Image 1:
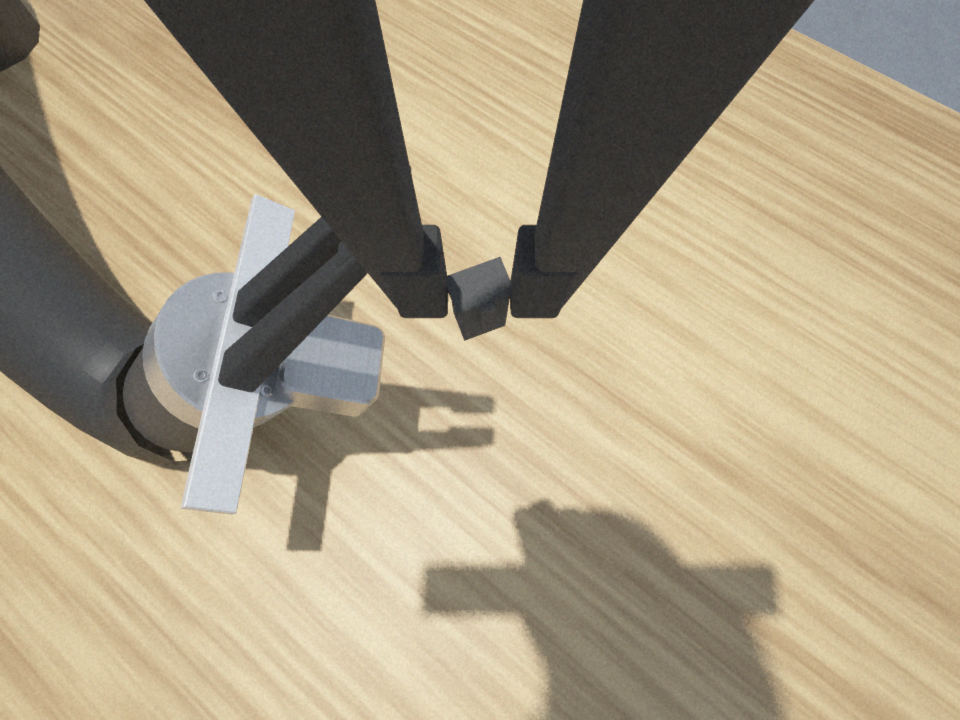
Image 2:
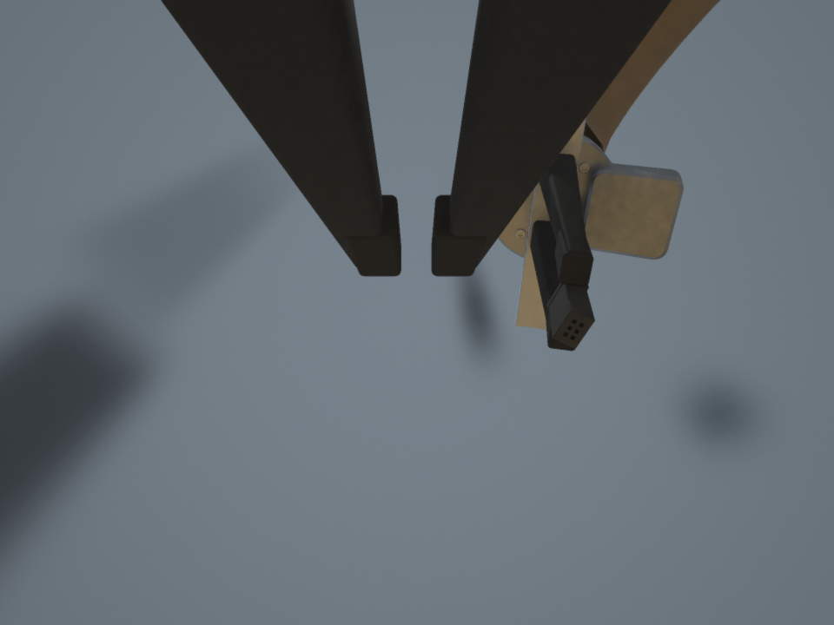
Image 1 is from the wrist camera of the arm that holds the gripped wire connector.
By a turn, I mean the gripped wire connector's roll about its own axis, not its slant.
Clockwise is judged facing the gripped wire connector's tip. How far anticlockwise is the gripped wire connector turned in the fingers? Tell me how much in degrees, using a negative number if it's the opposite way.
-21

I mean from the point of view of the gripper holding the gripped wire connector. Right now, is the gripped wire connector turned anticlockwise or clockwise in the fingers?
Anticlockwise

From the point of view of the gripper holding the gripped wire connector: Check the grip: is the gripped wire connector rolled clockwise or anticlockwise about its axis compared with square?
Anticlockwise

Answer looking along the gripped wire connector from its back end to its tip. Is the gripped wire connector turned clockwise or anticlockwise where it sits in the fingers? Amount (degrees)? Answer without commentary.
21° anticlockwise
